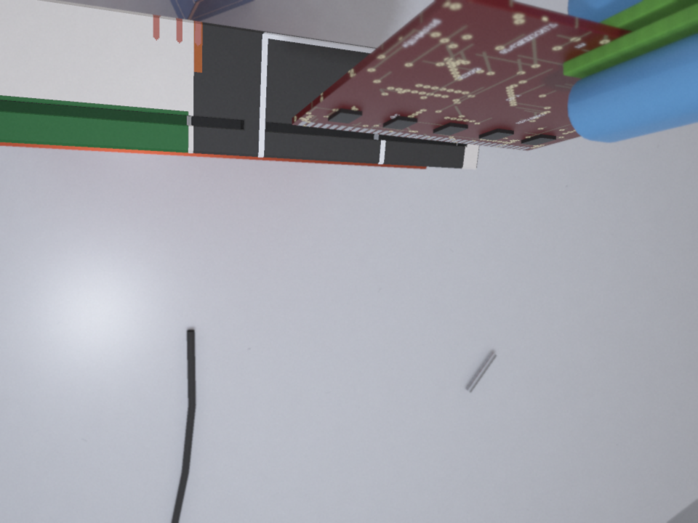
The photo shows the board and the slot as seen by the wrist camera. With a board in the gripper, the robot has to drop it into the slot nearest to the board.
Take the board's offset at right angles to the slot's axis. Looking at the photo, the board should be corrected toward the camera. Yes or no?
No
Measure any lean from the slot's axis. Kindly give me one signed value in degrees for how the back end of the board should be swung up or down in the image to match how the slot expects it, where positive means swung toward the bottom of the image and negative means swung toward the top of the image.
+13°
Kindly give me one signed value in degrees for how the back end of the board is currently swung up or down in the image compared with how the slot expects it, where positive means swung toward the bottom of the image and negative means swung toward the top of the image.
-13°
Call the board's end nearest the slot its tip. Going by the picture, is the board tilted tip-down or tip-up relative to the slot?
tip-down
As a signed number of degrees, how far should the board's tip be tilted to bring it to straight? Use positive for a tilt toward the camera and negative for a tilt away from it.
-2°
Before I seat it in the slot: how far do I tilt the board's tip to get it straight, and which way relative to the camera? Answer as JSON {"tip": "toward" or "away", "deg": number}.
{"tip": "away", "deg": 2}
